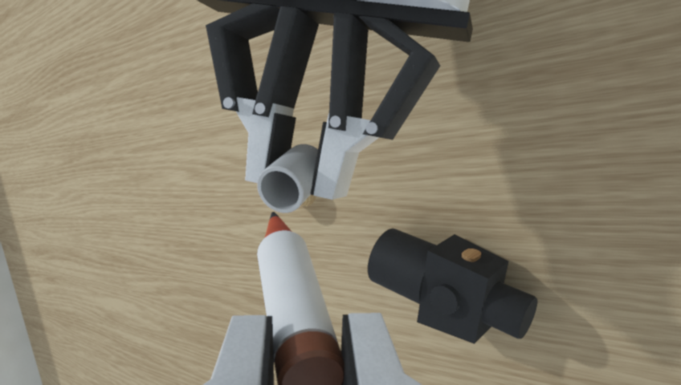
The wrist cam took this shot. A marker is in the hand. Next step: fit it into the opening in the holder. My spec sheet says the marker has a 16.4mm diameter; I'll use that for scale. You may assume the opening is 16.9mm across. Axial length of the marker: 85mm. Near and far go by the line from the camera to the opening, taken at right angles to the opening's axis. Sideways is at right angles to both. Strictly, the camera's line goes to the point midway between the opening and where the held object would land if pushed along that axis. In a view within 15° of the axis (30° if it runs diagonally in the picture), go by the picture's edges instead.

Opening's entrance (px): (279, 190)
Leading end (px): (273, 213)
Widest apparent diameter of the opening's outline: 42 px
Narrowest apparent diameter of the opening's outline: 34 px
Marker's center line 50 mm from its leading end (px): (291, 291)
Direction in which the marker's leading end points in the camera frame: [-0.22, -0.42, 0.88]
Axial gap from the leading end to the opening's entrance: 14 mm
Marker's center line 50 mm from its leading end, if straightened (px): (198, 287)
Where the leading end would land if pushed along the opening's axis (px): (288, 198)

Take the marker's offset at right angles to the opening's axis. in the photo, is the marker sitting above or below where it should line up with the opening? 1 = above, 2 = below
2

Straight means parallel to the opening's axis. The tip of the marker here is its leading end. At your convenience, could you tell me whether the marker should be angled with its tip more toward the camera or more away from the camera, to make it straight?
Toward

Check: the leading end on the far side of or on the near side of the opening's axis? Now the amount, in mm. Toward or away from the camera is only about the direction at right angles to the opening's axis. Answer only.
Near side, 1 mm

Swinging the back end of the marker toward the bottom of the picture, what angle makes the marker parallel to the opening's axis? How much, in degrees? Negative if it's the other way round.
-23.0
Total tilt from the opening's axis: 32.0°
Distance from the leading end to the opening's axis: 5 mm
